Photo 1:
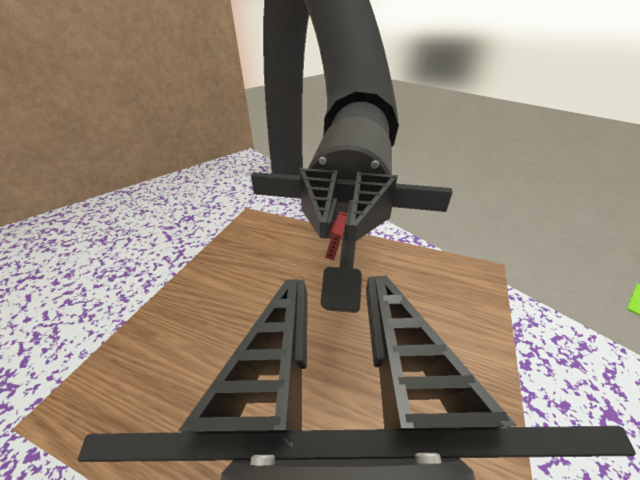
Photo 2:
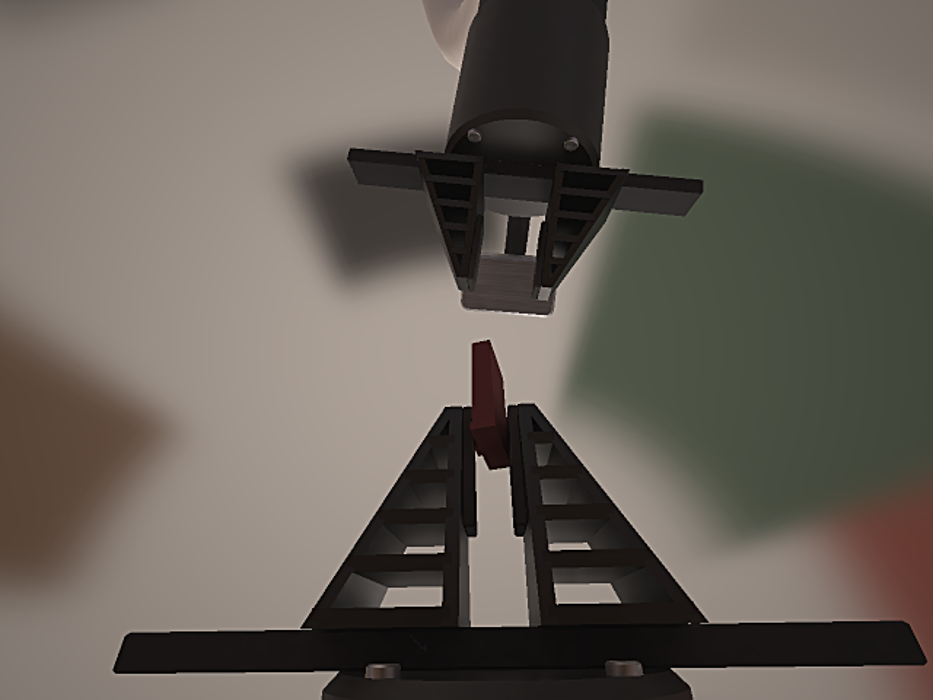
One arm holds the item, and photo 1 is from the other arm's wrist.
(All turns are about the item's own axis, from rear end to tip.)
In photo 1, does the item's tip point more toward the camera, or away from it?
Toward
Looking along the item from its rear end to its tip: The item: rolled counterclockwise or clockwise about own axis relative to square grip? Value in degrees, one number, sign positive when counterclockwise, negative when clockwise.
12
